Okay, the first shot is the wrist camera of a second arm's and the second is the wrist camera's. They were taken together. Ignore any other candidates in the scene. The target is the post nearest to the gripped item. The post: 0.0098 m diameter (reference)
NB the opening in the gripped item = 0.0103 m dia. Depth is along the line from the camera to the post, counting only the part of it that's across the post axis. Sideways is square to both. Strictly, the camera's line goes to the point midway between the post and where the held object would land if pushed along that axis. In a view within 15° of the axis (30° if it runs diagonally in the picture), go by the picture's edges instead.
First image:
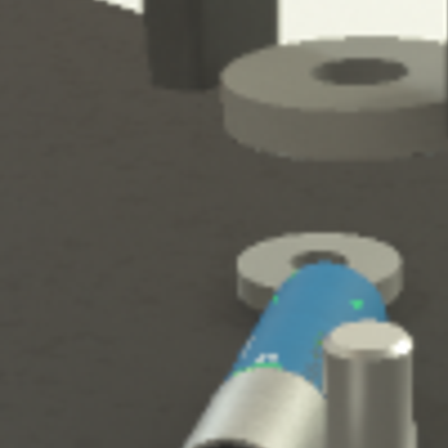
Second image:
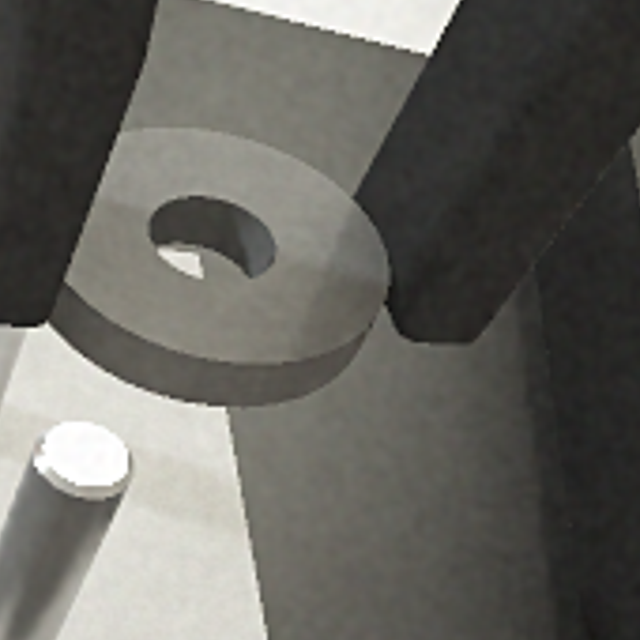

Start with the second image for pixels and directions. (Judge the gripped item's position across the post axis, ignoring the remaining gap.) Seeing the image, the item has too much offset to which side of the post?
The right

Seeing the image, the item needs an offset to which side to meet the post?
The left

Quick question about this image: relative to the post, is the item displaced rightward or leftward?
It's displaced rightward.

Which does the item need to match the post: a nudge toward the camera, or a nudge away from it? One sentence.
It needs a nudge away from the camera.
